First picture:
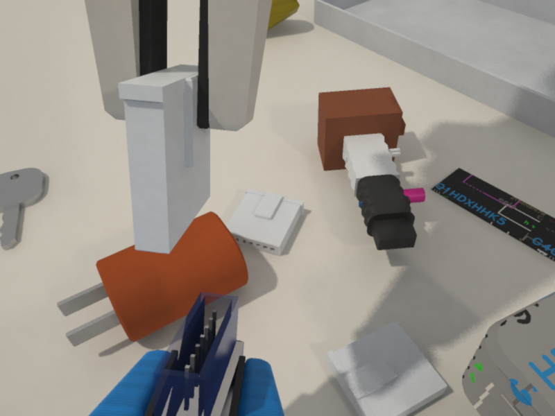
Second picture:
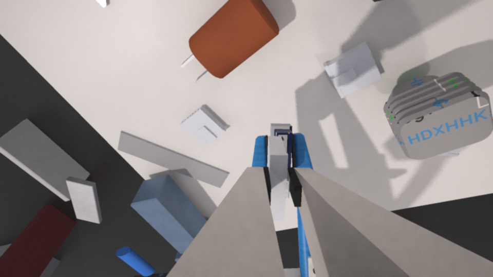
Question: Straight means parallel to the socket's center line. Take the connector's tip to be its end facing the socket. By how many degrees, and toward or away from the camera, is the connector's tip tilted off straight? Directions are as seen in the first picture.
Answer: 6 degrees, away from the camera.
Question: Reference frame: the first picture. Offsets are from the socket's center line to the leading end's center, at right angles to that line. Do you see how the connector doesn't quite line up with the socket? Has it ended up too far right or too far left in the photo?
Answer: It's ended up too far left.
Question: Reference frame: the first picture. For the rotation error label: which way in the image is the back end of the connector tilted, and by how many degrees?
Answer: Left, 2°
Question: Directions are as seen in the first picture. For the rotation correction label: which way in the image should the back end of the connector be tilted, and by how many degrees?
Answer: Right, 2°
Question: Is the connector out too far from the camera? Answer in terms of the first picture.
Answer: Yes
